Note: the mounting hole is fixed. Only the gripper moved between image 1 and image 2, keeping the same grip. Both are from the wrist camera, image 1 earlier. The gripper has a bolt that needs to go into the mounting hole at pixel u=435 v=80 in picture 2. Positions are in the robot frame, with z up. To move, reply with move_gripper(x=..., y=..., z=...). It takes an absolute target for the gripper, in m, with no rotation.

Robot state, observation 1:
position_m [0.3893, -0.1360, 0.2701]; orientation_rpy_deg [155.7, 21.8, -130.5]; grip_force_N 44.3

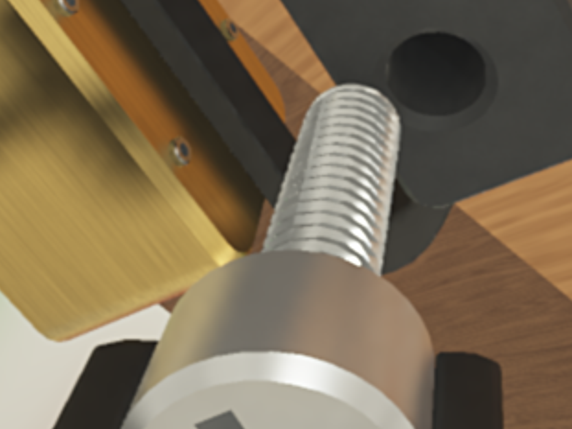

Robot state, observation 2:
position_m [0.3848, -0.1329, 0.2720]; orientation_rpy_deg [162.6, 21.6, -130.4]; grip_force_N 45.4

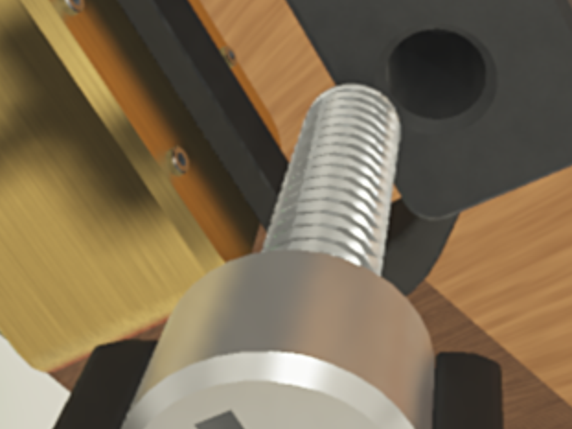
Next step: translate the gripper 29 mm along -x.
move_gripper(x=0.3558, y=-0.1329, z=0.2720)
